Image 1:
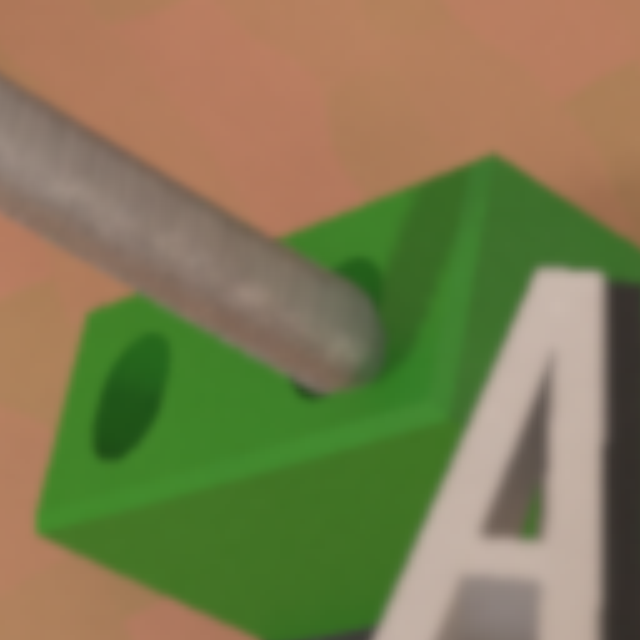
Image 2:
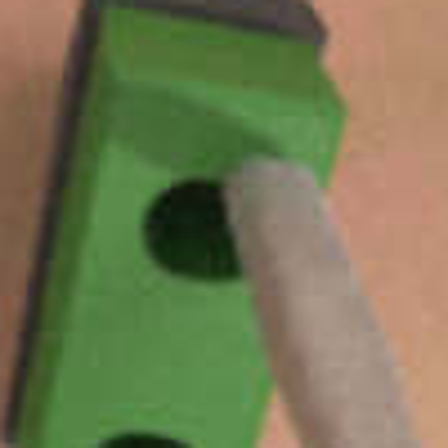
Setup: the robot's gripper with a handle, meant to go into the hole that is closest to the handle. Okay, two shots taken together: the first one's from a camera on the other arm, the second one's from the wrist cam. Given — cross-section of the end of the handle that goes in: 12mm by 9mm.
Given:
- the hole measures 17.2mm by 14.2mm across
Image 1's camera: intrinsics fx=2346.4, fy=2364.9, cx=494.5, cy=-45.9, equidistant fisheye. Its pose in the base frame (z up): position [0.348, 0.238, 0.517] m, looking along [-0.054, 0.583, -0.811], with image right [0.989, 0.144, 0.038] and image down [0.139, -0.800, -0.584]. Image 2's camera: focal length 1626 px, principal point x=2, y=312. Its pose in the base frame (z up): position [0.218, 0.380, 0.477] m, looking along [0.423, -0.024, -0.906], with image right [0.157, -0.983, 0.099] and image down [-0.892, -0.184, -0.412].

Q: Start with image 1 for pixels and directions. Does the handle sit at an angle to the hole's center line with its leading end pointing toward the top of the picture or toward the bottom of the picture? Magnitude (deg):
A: 0°
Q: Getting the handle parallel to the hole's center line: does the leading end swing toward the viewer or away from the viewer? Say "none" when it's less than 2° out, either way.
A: none
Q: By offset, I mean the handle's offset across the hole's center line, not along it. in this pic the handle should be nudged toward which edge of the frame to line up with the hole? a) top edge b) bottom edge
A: a
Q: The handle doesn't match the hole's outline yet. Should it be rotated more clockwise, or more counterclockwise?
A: It should be rotated more clockwise.
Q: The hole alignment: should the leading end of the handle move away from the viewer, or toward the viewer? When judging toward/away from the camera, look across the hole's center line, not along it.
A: away
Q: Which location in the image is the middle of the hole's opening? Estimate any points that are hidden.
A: x=335, y=327
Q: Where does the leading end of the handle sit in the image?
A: x=367, y=356
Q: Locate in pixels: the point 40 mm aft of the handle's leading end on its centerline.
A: x=67, y=183
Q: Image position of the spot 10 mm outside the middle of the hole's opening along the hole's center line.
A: x=267, y=288
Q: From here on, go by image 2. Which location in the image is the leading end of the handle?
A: x=268, y=184
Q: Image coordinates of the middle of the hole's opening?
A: x=205, y=231
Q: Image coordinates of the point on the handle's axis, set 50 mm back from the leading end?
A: x=319, y=330
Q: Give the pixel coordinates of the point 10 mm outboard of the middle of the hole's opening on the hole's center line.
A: x=211, y=257
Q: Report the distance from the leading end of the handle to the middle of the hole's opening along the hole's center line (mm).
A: 1 mm
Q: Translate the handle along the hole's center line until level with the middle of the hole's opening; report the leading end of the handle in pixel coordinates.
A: x=266, y=181
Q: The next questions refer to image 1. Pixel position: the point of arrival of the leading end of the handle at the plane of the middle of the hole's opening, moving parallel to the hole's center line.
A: x=377, y=362
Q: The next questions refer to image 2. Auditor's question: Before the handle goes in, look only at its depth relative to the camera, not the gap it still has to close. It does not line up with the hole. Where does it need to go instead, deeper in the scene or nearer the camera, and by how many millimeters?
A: Deeper in the scene, 4 mm
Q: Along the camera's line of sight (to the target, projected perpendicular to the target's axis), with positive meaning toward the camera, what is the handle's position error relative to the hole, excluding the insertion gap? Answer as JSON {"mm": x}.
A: {"mm": 4}
